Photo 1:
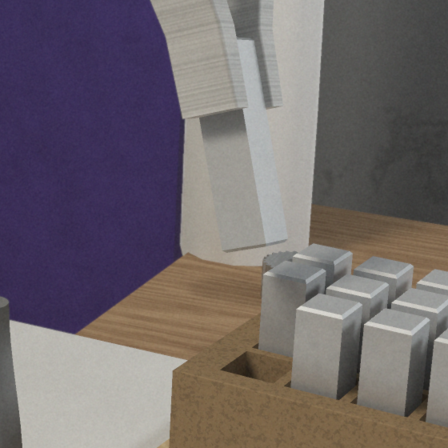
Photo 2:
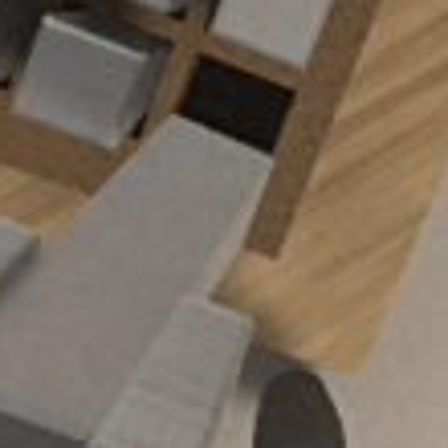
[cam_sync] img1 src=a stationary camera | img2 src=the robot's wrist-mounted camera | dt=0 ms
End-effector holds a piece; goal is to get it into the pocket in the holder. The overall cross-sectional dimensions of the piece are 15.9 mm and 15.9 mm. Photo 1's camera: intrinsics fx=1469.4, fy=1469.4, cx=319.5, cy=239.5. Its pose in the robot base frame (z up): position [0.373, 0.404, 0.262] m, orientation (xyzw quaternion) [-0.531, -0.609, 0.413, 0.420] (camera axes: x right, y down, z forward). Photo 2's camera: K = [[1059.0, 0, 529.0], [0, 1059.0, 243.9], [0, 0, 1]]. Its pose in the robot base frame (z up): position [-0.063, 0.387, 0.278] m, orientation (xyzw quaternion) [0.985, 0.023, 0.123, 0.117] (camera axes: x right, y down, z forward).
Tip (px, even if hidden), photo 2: (210,178)
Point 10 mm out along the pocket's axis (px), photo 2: (226,126)
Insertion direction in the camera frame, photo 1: [-0.07, 0.95, 0.31]
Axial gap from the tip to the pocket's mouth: 40.3 mm
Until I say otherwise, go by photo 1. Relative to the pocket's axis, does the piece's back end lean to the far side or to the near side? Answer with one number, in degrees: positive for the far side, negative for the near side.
17
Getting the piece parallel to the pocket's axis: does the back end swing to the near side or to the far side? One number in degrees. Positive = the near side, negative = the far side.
17
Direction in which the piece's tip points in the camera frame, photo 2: [0.04, -0.47, 0.88]
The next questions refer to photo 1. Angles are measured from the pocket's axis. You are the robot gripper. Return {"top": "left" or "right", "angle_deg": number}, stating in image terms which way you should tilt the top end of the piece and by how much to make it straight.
{"top": "right", "angle_deg": 13}
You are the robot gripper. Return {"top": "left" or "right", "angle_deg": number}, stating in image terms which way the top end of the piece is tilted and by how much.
{"top": "left", "angle_deg": 13}
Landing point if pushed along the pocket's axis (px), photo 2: (220,139)
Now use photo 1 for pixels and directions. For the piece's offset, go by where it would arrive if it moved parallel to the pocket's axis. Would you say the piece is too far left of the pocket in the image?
Yes
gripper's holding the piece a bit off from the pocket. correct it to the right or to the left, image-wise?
to the right
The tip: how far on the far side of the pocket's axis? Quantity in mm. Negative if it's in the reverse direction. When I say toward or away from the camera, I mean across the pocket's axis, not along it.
1.8
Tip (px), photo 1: (255,247)
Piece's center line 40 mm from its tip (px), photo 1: (234,123)
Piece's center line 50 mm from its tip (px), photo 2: (66,368)
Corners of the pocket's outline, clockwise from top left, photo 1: (219,370), (246,351), (298,363), (273,383)
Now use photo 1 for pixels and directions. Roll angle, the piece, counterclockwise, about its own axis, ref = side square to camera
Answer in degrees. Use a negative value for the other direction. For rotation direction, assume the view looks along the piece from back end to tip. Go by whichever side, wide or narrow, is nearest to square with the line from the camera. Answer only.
-28
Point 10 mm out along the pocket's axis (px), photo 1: (261,338)
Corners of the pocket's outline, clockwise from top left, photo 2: (195,49), (297,90), (260,185), (158,148)
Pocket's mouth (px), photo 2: (228,119)
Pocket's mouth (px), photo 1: (259,366)
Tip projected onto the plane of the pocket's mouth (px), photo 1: (248,364)
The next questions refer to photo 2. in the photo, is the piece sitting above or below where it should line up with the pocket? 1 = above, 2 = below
2
